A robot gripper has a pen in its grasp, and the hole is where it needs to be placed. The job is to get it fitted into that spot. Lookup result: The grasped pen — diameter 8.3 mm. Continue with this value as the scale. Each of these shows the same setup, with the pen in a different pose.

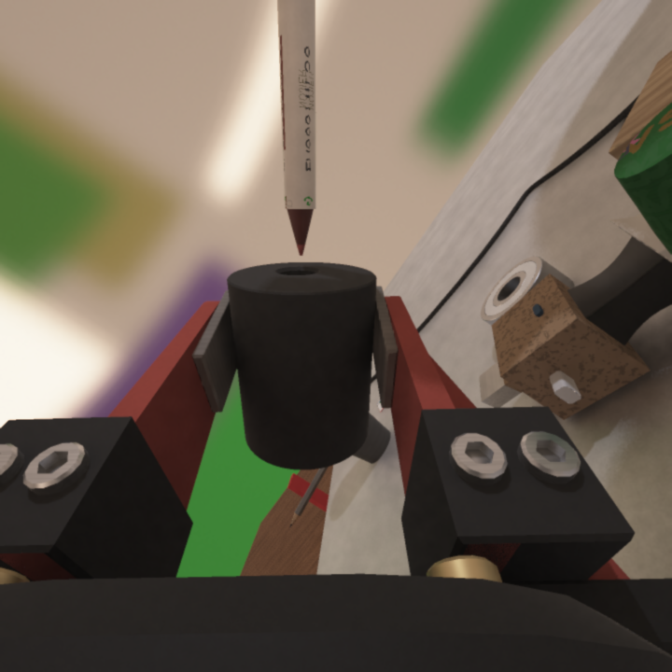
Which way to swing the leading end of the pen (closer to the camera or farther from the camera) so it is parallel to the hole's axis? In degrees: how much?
0°
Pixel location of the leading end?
[301, 255]
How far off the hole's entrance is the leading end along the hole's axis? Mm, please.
3 mm

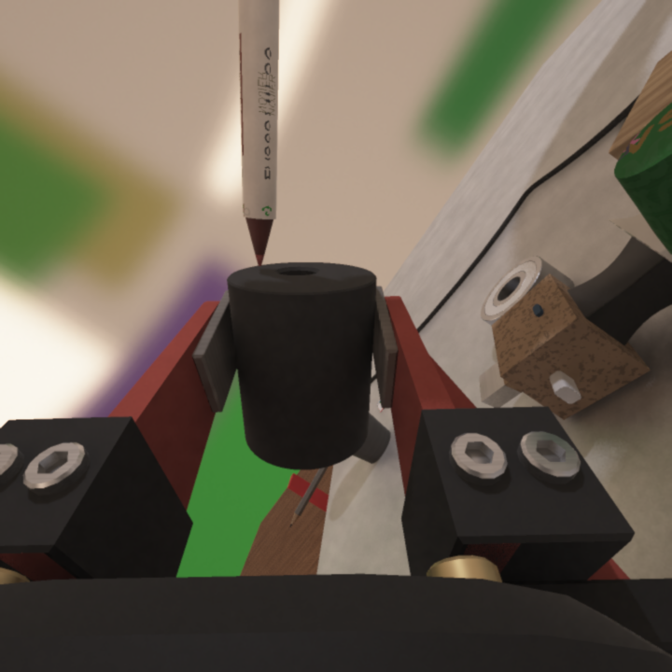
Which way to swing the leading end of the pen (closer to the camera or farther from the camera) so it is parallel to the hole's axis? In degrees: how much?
2° closer
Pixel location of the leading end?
[259, 265]
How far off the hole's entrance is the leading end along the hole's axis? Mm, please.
1 mm

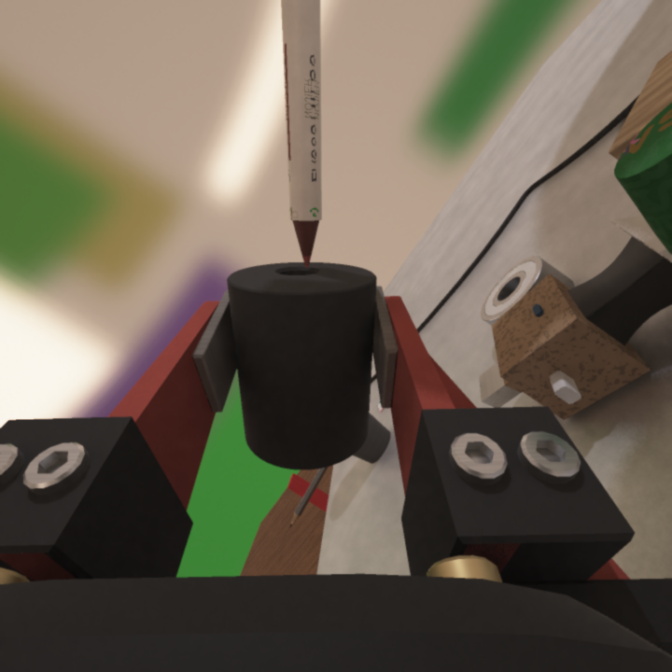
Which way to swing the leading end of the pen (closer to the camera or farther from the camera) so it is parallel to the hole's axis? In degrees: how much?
0°
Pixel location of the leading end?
[307, 267]
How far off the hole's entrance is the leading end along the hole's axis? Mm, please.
0 mm

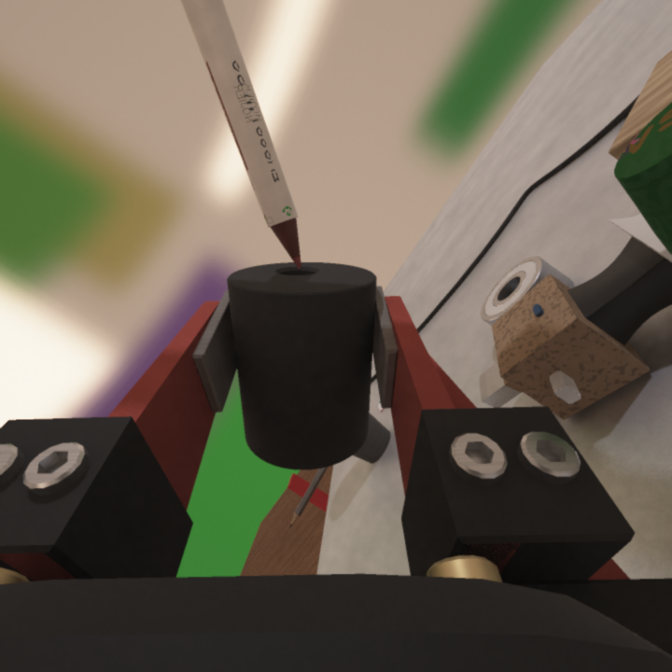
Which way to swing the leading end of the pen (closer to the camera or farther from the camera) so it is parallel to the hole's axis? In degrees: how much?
4° farther
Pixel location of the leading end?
[300, 268]
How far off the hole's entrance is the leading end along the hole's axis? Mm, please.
0 mm

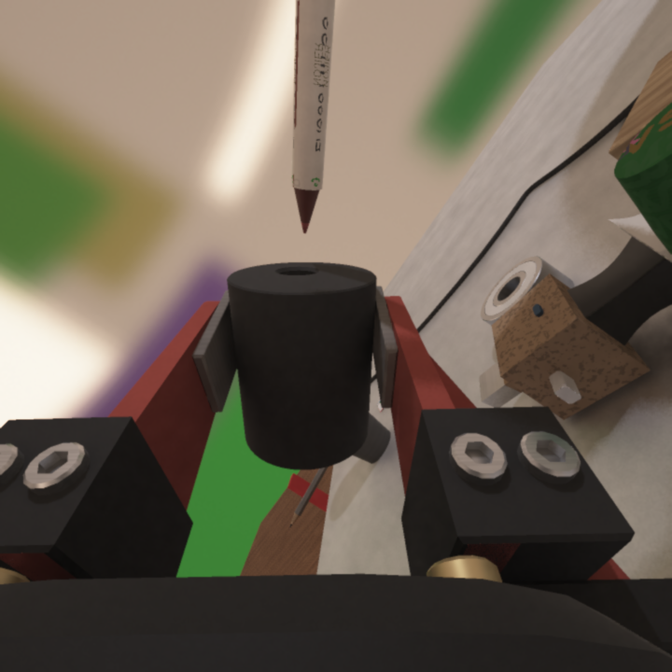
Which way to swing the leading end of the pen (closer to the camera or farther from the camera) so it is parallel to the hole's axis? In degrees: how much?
11° closer
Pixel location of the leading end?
[304, 233]
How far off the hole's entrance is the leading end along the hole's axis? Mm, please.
8 mm

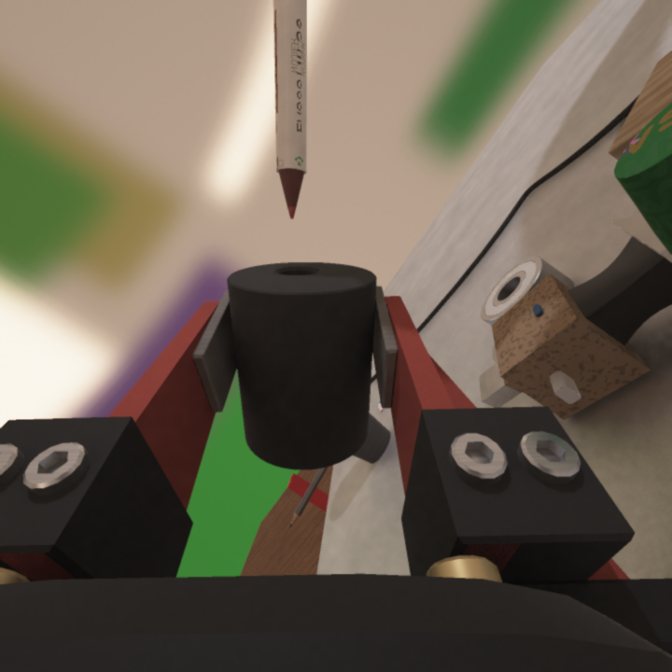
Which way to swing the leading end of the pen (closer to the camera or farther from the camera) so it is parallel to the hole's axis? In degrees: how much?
8° farther
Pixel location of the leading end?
[291, 218]
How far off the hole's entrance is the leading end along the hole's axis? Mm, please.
12 mm

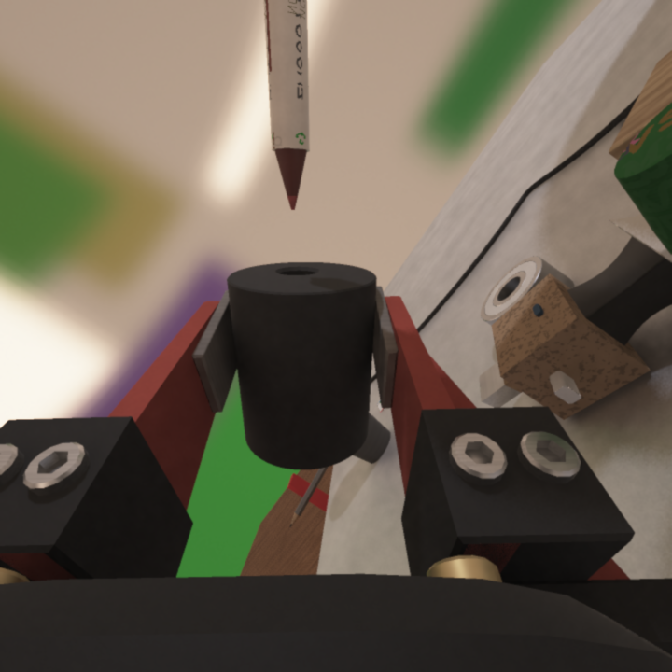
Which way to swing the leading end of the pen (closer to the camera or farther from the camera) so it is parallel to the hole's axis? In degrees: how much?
0°
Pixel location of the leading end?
[292, 210]
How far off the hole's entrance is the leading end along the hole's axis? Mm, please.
15 mm

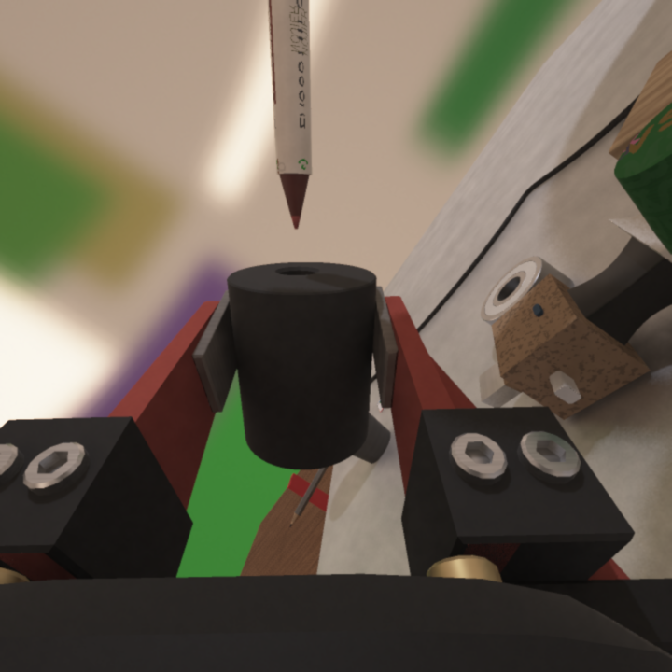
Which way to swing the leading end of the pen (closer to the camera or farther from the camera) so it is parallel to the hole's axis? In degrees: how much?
0°
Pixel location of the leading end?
[296, 229]
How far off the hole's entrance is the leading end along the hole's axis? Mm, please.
10 mm
